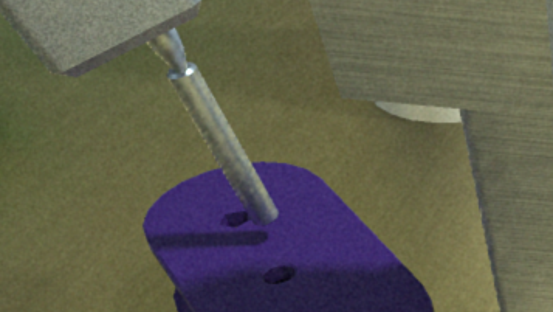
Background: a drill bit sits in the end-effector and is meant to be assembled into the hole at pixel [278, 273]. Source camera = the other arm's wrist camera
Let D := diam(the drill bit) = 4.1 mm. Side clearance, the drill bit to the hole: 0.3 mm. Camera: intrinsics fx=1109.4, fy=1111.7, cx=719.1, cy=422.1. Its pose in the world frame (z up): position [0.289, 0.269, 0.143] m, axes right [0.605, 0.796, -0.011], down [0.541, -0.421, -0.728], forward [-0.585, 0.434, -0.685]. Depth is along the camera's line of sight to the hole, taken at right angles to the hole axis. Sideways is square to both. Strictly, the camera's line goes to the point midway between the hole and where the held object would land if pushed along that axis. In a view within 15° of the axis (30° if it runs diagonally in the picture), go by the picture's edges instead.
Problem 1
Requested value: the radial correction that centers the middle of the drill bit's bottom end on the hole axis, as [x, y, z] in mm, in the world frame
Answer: [9.6, -2.8, 0.0]
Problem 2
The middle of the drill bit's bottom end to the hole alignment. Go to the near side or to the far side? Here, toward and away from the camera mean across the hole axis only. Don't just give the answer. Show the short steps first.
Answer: Lower end at (266, 219), hole at (278, 273)
Gap along the axis ≈ 3.4 mm
Pushed straight in, it lands at (273, 238)
Its miss has a component of 35.6 px to the far side
Scale that way ≈ 3.57 px/mm
Offset = 35.6 / 3.57 = 10.0 mm
So: Near side
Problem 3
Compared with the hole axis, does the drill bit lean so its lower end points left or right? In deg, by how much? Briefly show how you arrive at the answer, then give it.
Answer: Lower end at (266, 219)
20 mm back along its center line: (200, 105)
If it were straight, that would be at (225, 97)
The difference has a component of 25.7 px left
At about 7.59 px/mm, that's 25.7 / 7.59 = 3.4 mm
Its back end leans asin(3.4 / 20) = 10° that way, so its lower end points right
So: Right, 10 degrees
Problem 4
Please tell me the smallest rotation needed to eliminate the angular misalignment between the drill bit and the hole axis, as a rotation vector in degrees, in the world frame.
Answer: [-10, 2, 0]
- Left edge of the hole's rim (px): (262, 277)
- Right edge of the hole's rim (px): (294, 268)
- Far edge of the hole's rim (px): (275, 264)
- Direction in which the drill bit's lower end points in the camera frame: [0.16, 0.66, 0.73]
